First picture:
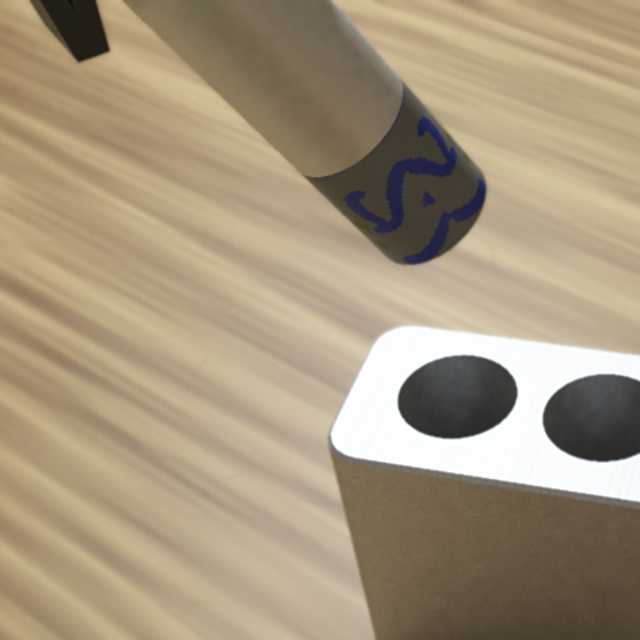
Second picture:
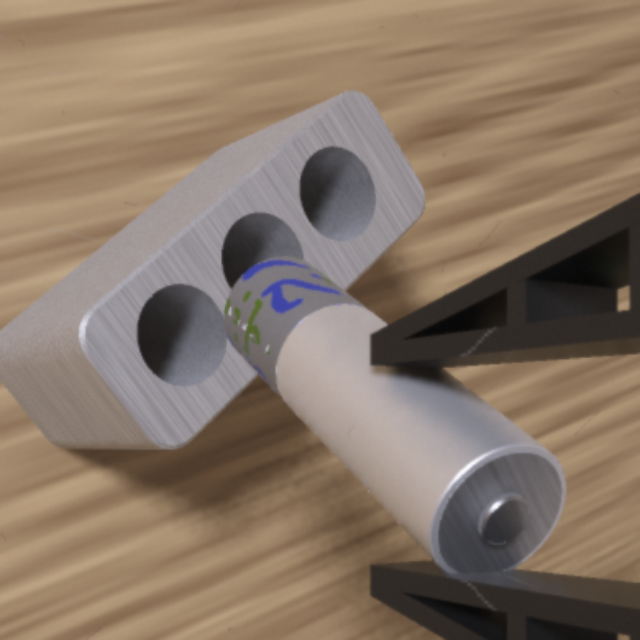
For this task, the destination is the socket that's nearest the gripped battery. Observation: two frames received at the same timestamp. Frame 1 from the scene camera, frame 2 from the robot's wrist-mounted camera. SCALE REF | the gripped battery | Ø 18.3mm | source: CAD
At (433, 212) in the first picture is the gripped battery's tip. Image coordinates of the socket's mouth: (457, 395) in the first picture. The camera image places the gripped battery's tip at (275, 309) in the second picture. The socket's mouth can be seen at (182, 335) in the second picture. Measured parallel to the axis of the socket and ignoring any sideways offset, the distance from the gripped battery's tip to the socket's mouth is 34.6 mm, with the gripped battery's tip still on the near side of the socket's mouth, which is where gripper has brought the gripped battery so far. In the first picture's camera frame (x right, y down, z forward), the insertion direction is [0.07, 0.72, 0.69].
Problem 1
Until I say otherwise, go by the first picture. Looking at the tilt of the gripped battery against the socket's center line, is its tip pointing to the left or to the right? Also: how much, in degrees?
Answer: 27° right
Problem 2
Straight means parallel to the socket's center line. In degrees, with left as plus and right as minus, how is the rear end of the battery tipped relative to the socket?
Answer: +27°
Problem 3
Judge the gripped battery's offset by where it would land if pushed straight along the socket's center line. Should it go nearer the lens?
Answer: Yes
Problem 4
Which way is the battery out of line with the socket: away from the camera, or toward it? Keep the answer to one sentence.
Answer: It is out of line away from the camera.
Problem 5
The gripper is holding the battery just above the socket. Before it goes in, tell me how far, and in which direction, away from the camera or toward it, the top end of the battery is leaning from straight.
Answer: 8 degrees, toward the camera
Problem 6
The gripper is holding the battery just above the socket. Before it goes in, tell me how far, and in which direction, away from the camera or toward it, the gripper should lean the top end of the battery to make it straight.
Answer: 8 degrees, away from the camera
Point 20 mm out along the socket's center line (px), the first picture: (443, 299)
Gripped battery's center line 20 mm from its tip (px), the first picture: (350, 126)
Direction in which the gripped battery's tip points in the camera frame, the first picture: [0.50, 0.48, 0.72]
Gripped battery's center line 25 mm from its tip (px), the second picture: (344, 373)
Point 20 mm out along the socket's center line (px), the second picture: (237, 325)
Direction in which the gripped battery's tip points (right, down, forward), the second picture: [-0.36, -0.46, 0.81]
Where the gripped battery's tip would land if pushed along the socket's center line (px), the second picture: (175, 328)
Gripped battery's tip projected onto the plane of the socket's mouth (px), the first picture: (458, 387)
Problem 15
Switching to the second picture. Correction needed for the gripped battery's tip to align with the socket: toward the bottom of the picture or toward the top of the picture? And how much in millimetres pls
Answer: 1.4 mm down
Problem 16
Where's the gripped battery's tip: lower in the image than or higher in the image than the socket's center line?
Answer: Higher
